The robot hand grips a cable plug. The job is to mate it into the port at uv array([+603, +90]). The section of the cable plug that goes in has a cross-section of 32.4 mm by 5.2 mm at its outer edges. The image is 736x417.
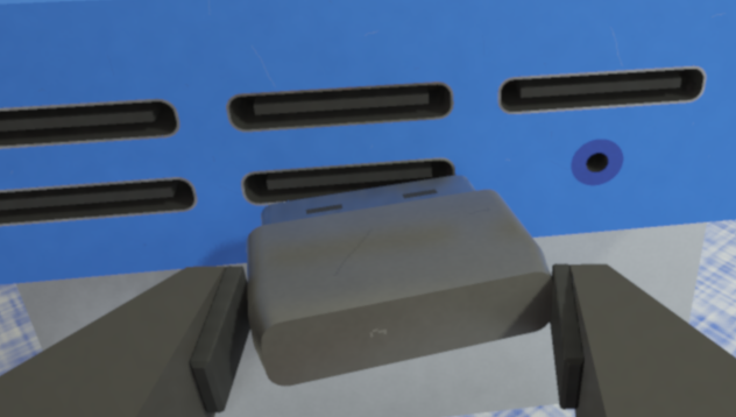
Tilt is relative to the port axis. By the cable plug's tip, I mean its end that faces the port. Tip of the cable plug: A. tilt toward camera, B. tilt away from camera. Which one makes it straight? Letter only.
A
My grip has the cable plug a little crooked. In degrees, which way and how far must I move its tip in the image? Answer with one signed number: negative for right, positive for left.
-11°
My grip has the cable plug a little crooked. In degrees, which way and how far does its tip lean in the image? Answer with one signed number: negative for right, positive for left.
11°
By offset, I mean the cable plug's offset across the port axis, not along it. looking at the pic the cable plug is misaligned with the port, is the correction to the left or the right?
to the right
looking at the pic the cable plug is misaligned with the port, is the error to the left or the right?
to the left
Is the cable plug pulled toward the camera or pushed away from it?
pushed
